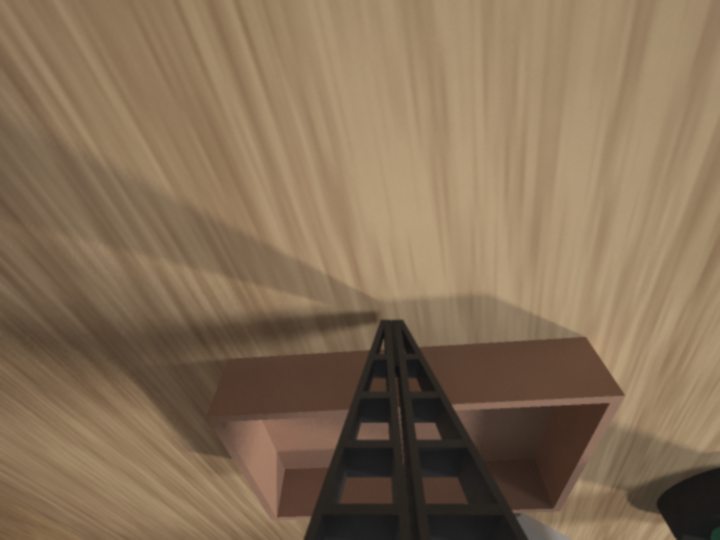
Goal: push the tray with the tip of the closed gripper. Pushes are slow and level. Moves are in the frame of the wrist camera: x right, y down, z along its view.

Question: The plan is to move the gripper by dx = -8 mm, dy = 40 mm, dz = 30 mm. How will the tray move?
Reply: It slides, and turns counterclockwise by about 10° (seen from above).
